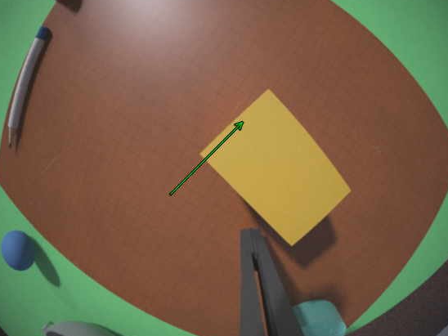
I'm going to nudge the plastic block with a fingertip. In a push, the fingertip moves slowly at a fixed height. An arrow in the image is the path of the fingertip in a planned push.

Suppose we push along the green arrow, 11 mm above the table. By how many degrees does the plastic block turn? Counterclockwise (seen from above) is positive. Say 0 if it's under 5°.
-41
